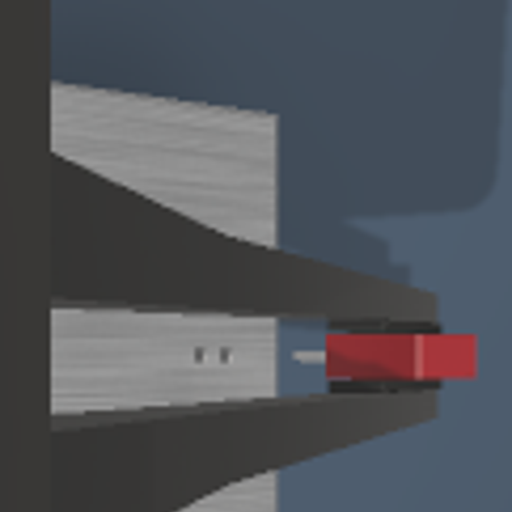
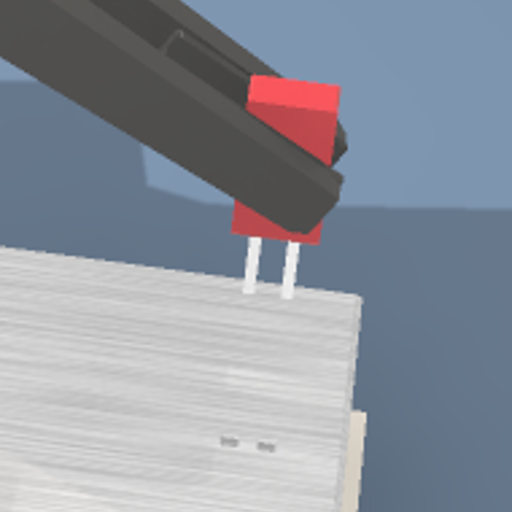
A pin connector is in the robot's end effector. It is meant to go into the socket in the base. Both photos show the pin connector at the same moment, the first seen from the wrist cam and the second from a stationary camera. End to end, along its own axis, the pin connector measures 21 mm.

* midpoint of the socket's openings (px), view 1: (213, 354)
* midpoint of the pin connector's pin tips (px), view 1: (310, 355)
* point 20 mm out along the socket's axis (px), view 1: (327, 355)
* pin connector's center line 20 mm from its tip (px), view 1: (439, 356)
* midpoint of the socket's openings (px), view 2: (248, 443)
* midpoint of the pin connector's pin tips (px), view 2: (267, 293)
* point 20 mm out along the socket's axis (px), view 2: (271, 266)
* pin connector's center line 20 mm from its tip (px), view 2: (293, 105)
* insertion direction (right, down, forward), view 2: [-0.08, 0.82, 0.57]
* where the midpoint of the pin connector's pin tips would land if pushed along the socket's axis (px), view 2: (247, 443)
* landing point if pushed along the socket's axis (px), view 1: (213, 355)
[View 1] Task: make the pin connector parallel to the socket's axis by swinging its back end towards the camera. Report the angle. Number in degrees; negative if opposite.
0
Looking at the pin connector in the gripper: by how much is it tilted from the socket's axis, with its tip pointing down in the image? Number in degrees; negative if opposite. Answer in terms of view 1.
0
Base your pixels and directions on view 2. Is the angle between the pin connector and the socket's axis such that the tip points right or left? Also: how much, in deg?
0 degrees
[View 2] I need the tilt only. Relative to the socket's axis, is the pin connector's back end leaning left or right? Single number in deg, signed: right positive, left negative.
0
